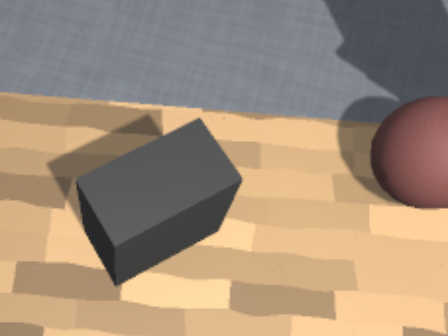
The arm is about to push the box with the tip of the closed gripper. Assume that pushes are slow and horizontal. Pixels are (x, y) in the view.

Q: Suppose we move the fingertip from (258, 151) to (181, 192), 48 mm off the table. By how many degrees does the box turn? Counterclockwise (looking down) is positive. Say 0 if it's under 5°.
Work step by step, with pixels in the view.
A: In the view, it goes mostly left.
The center of mass is at (154, 208). Projected to the push's height, it's at (156, 201).
The push's line passes through the center of mass.
Pushing left, through the center of mass, slides it with almost no turn.
Answer: 0
